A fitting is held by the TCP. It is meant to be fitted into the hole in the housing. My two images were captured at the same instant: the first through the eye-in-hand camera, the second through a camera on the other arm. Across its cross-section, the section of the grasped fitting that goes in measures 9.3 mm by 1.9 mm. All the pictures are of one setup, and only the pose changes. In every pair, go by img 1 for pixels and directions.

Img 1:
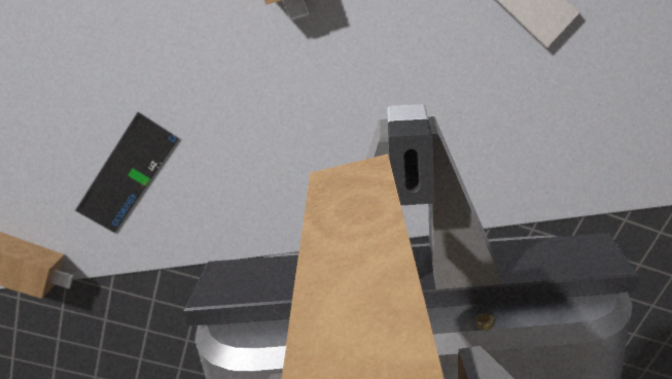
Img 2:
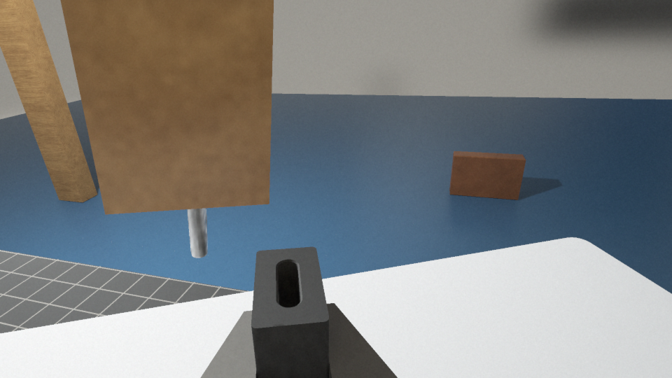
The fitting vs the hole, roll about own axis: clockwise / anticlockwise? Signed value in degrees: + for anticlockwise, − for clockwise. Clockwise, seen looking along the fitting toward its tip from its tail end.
+9.3
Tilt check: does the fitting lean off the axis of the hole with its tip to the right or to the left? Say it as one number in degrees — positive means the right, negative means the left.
-4.3
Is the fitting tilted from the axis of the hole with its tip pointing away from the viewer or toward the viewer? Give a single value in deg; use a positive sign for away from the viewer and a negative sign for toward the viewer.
+0.2
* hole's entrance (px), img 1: (412,171)

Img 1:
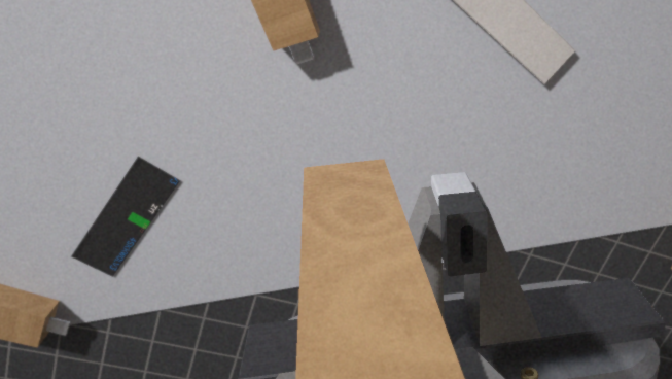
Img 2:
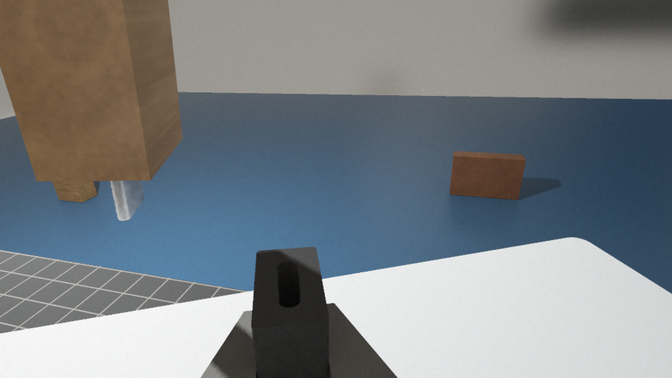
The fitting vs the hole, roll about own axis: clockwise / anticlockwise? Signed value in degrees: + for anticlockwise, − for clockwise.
0.0
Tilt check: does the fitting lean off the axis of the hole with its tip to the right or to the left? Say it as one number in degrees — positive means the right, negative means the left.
-2.7
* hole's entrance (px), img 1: (467,244)
